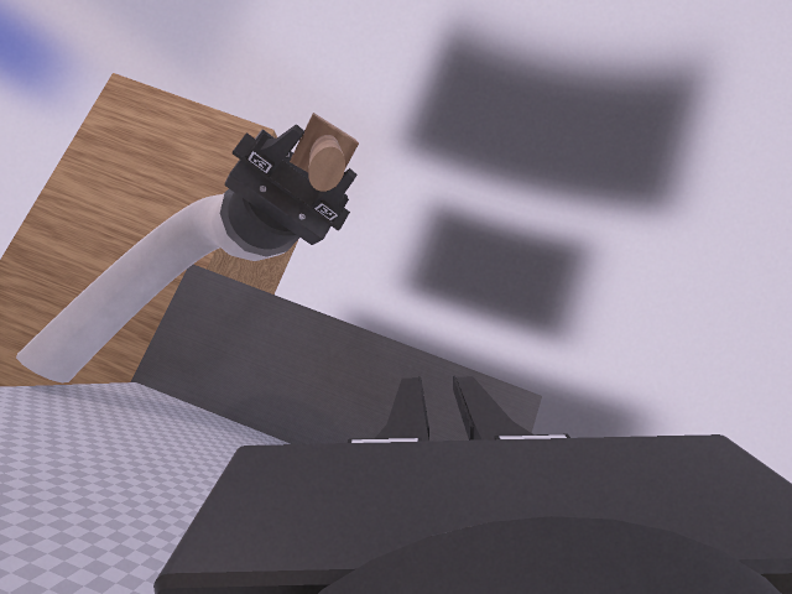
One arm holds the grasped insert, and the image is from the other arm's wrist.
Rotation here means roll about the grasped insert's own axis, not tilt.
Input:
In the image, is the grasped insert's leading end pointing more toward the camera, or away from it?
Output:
Toward
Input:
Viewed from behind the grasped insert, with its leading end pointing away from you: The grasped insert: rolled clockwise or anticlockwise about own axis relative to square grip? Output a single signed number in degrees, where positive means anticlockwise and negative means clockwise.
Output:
-9
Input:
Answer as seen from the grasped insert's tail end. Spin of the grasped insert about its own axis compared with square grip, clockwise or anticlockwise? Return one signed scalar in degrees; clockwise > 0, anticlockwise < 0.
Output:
9
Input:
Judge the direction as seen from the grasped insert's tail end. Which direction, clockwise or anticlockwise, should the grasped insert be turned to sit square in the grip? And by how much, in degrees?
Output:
9° anticlockwise
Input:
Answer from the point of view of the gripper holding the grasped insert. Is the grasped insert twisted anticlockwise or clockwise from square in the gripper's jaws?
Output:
Clockwise
